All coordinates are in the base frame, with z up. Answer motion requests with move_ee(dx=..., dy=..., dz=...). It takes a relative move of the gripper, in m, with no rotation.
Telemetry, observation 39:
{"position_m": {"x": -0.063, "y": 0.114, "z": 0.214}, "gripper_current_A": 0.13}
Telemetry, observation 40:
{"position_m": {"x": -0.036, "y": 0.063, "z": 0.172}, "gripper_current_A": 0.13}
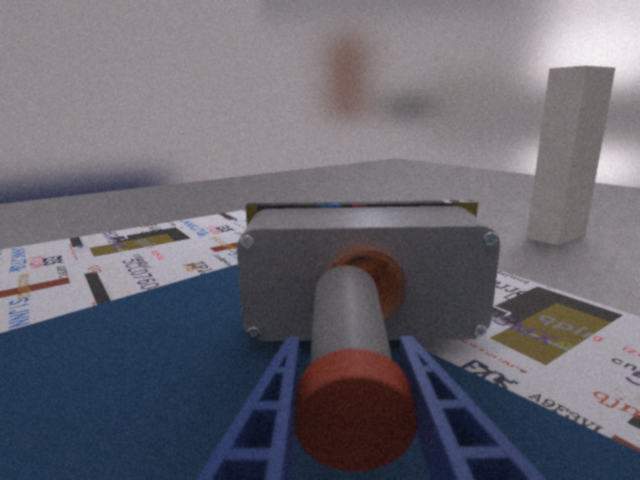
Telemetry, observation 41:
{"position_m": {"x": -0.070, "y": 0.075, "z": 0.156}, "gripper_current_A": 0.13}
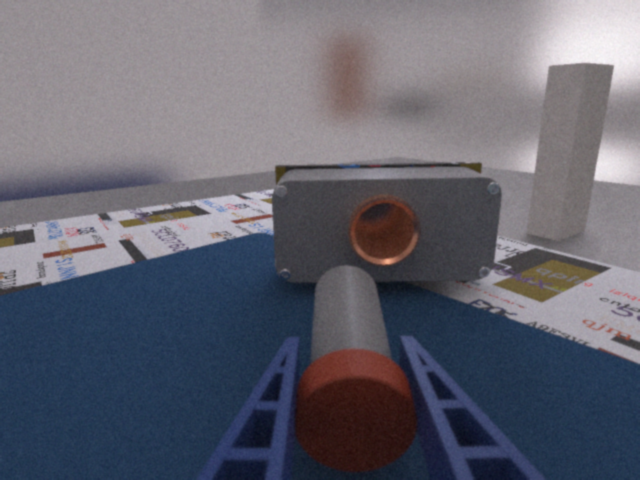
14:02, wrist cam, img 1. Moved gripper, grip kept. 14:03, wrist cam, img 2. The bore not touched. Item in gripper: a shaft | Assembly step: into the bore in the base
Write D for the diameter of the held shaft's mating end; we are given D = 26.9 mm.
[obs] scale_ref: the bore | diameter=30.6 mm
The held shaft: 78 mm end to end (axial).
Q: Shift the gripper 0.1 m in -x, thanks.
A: move_ee(dx=-0.100, dy=0.000, dz=0.000)
